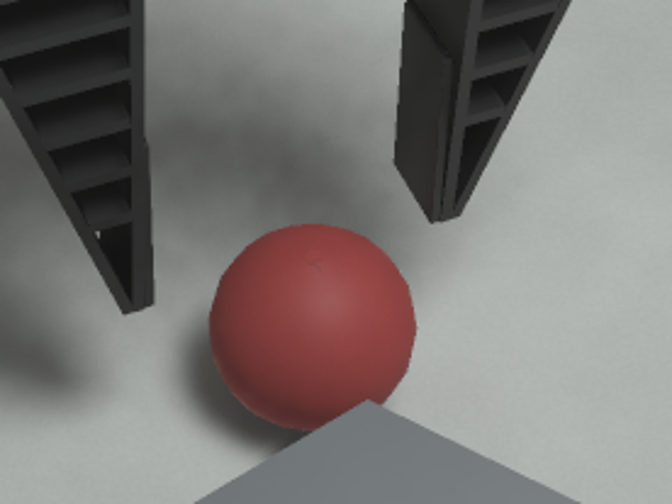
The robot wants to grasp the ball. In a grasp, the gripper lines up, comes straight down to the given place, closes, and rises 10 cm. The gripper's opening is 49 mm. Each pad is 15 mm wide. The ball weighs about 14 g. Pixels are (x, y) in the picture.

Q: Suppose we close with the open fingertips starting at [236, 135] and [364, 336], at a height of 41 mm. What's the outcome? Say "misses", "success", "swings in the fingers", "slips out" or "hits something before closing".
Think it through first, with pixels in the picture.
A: Way in: clear.
Between the pads: nothing. They close 6 mm short of it.
Answer: misses
